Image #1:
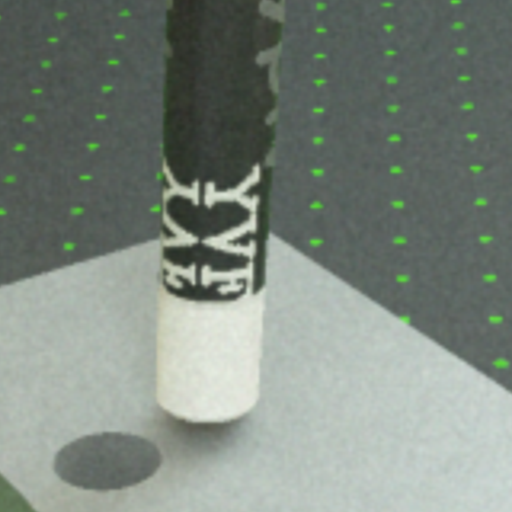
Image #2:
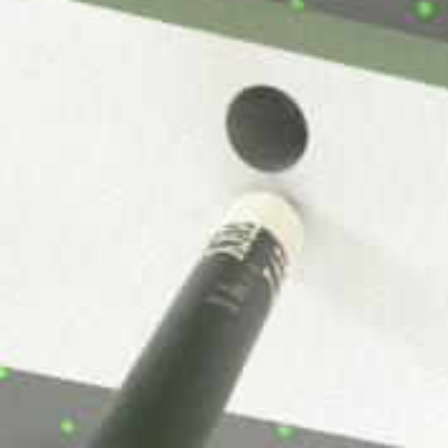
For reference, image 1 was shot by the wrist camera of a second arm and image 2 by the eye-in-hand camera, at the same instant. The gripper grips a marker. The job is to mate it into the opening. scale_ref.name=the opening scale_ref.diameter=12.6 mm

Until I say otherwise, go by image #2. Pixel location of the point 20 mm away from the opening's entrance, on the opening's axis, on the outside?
(237, 157)

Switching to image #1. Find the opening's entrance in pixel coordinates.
(106, 460)

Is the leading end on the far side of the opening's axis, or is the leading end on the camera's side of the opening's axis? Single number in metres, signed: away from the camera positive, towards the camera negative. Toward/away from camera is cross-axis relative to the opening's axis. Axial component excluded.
0.0079

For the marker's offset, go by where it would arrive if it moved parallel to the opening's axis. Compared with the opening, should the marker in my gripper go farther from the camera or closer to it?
It should go closer to the camera.

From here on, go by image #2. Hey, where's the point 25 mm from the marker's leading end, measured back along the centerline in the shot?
(233, 288)

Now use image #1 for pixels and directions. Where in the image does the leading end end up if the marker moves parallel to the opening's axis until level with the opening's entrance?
(206, 420)

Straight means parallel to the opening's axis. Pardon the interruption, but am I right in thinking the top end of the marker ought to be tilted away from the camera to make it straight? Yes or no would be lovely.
No

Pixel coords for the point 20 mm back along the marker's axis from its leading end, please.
(214, 230)

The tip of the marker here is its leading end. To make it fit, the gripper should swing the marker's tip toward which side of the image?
Right

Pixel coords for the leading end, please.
(206, 403)

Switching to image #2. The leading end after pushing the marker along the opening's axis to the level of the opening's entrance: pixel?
(268, 224)

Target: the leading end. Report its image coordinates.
(266, 228)

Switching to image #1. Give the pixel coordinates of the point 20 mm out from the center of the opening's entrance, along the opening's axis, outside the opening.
(97, 294)

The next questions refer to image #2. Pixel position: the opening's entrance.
(267, 129)

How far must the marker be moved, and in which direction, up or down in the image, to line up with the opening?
14.0 mm up

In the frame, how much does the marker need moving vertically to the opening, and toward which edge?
14.0 mm, toward the top edge
